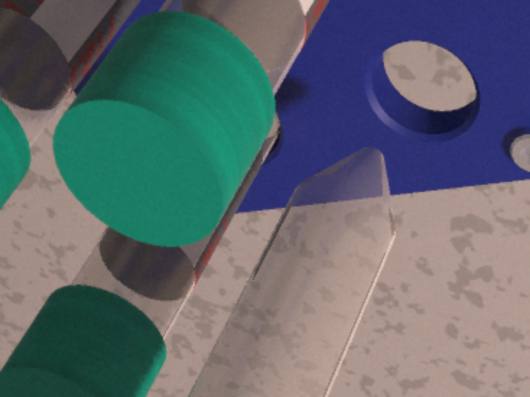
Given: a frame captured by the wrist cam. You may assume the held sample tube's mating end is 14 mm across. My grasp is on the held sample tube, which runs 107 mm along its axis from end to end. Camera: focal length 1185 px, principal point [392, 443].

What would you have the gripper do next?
Shift the held sample tube 2 mm to the right. Then push it straight in.
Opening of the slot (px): [421, 92]
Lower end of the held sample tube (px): [371, 157]
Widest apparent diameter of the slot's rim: 109 px
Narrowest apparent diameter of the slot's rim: 87 px
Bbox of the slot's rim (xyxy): [370, 44, 474, 137]
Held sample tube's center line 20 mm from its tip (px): [323, 259]
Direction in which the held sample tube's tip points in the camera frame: [0.28, -0.76, 0.58]
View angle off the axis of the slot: 38.5°
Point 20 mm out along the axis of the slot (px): [380, 183]
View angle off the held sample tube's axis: 42.1°
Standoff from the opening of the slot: 16 mm
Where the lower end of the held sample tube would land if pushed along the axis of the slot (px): [405, 85]
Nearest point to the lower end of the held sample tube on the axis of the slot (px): [388, 165]
